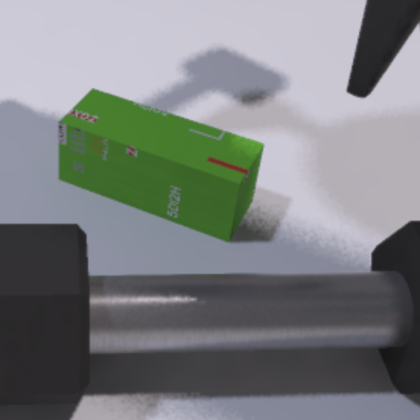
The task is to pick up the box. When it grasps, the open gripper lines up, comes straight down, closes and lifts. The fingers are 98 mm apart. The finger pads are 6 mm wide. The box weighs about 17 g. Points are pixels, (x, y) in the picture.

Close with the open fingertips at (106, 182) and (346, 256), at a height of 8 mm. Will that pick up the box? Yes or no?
No
